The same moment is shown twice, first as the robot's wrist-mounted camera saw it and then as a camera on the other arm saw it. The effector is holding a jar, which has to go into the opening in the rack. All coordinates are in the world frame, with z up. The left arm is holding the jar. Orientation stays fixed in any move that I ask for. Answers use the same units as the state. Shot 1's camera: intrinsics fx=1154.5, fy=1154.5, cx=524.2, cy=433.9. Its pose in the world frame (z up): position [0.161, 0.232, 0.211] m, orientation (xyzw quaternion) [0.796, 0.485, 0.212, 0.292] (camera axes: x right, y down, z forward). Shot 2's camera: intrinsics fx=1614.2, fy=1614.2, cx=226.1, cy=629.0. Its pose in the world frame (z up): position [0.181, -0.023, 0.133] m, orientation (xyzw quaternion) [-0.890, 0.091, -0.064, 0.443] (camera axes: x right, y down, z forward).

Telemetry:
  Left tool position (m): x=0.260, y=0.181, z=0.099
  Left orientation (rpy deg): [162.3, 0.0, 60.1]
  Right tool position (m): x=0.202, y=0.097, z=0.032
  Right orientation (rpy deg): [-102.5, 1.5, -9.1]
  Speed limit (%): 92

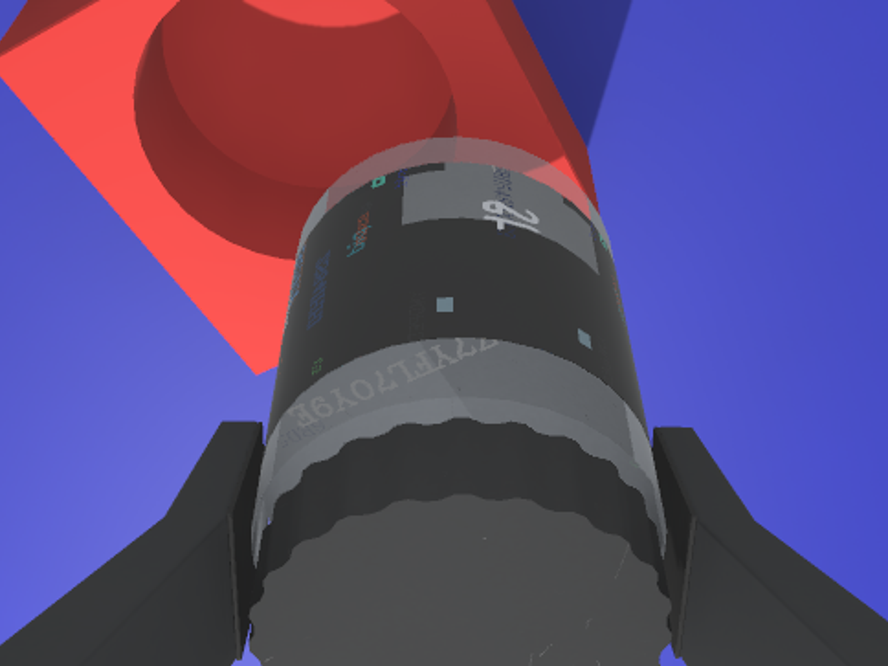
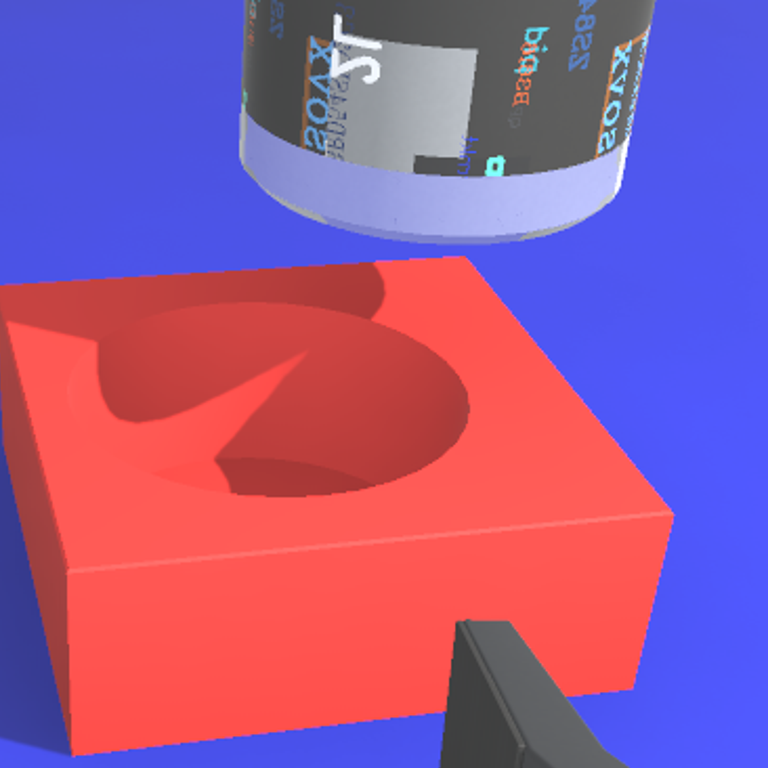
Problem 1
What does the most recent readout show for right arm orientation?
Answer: [-102.5, 1.5, -9.1]

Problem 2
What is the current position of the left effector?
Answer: x=0.260, y=0.181, z=0.099

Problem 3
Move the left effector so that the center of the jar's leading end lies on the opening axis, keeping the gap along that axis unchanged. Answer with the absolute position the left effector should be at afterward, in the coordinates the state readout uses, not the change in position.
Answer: x=0.235, y=0.164, z=0.099
